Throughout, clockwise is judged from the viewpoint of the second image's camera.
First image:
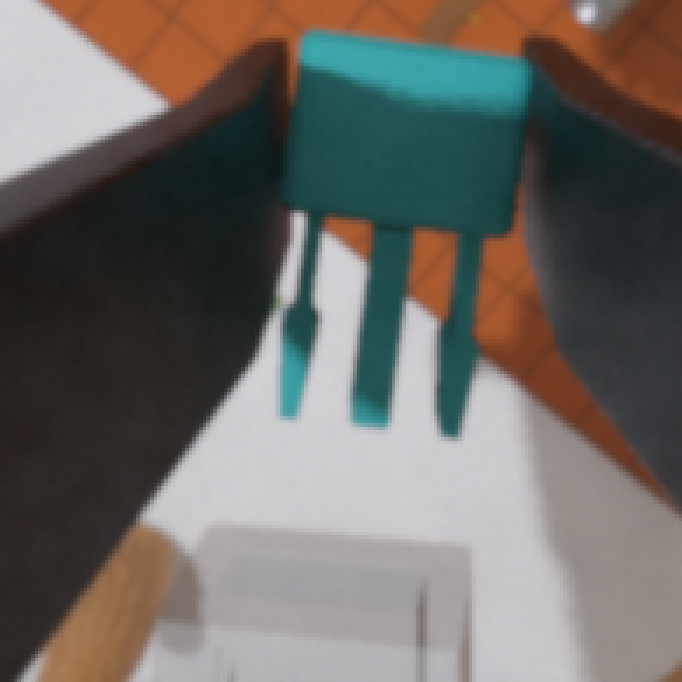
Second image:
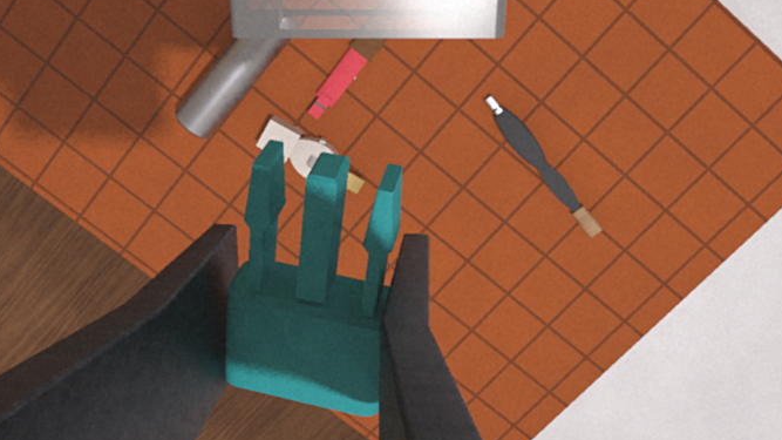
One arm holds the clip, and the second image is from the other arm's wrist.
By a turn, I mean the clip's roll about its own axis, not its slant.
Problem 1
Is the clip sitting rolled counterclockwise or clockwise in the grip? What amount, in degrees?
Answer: 4° clockwise
